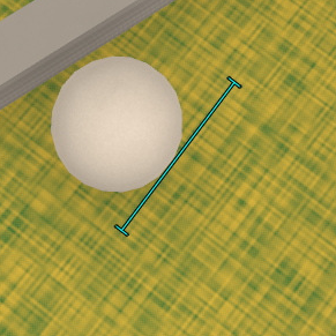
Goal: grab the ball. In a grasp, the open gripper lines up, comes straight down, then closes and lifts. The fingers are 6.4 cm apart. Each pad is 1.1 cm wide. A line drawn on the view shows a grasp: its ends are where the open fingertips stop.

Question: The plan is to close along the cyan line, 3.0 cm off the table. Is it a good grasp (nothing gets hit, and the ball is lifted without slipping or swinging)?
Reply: No
